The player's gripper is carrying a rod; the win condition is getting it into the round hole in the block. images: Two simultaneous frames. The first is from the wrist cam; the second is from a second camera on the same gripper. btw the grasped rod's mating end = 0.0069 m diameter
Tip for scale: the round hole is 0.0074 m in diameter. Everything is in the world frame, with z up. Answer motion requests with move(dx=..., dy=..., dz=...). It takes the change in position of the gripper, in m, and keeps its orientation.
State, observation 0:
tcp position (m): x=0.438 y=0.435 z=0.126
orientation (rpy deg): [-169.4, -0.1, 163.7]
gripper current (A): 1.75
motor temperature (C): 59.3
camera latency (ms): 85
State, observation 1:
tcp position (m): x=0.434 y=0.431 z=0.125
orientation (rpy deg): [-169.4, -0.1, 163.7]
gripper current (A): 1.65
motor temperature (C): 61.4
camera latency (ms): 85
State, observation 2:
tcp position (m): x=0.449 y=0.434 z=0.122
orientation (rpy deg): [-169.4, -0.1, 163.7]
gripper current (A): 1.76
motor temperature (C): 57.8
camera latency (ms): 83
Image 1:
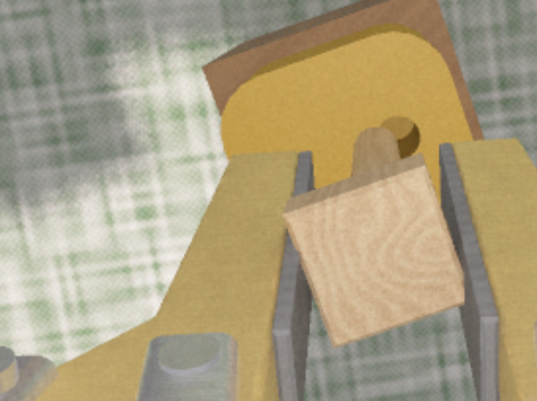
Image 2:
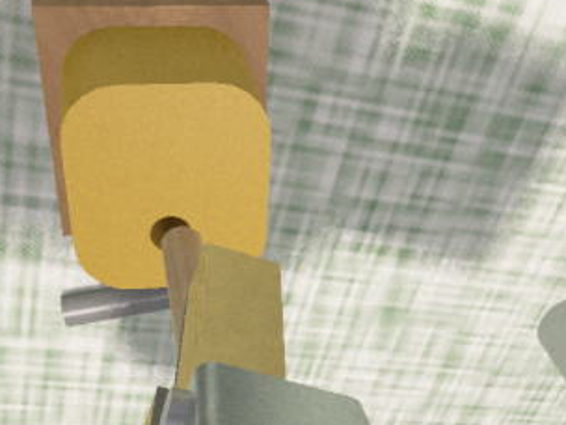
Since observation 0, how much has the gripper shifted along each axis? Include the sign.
x=0.011 y=-0.001 z=-0.004
